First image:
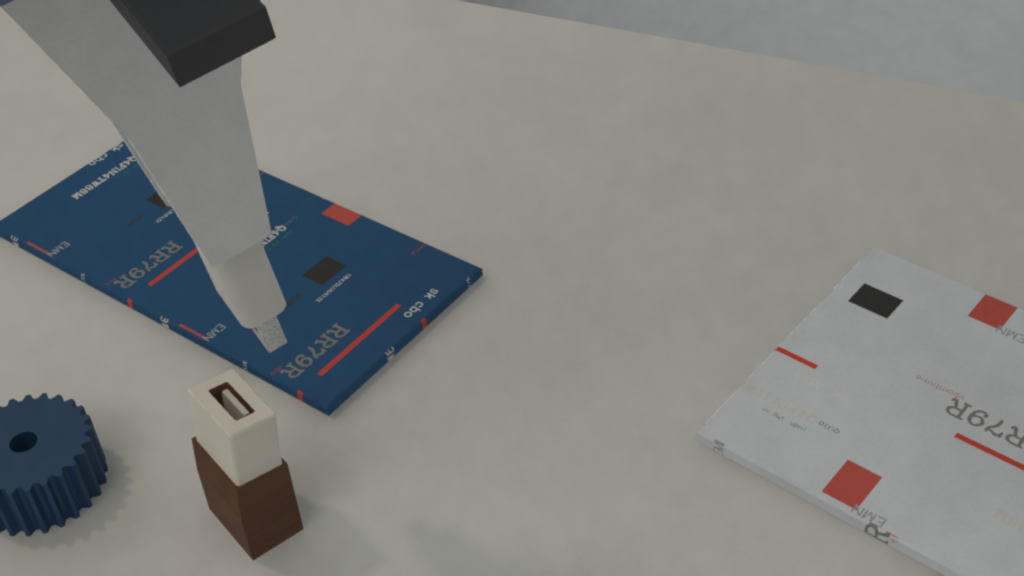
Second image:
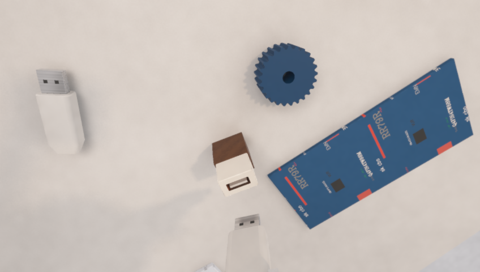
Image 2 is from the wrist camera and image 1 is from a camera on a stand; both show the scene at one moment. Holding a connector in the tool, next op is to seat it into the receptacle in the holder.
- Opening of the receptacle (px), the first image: (231, 400)
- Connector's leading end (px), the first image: (266, 330)
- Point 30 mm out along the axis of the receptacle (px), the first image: (214, 294)
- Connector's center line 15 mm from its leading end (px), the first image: (247, 288)
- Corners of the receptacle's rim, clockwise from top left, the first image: (207, 390), (227, 381), (255, 411), (235, 421)
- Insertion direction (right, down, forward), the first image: [-0.02, 0.79, 0.61]
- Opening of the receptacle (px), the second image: (238, 183)
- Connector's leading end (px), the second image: (247, 219)
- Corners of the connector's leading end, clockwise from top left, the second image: (234, 218), (258, 213), (260, 220), (237, 225)
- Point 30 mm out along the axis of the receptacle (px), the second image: (248, 230)
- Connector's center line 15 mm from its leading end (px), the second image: (248, 241)
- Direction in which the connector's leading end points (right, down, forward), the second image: [0.02, -0.32, 0.95]
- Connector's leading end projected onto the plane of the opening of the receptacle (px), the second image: (242, 197)
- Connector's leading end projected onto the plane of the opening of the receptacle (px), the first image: (272, 384)
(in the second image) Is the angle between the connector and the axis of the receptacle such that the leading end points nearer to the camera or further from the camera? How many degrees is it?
13.2° further
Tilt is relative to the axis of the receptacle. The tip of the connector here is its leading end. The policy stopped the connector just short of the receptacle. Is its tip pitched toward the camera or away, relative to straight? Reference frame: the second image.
Its tip is pitched away from the camera.
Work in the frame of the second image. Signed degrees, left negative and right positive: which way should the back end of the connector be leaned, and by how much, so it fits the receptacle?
+7.6°
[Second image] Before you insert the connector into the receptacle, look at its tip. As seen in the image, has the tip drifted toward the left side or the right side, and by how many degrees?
The right side, 7.6 degrees
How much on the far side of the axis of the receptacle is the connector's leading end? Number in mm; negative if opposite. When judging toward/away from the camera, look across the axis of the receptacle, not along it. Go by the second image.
10.0
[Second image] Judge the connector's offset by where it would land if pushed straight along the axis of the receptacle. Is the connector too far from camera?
Yes
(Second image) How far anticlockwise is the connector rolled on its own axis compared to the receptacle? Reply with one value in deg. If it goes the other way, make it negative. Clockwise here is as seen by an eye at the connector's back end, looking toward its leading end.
-5.4
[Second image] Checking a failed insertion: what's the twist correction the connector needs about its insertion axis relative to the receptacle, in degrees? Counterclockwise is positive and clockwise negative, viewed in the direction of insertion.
5.4°
